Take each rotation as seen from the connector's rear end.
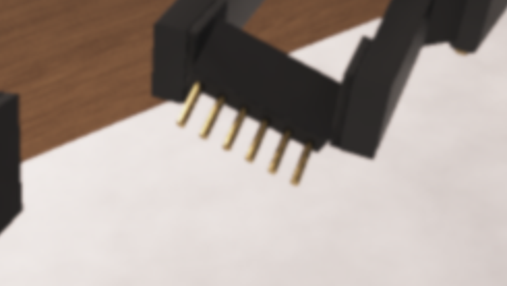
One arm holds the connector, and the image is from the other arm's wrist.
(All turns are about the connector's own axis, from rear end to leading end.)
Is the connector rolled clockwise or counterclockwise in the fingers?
Counterclockwise
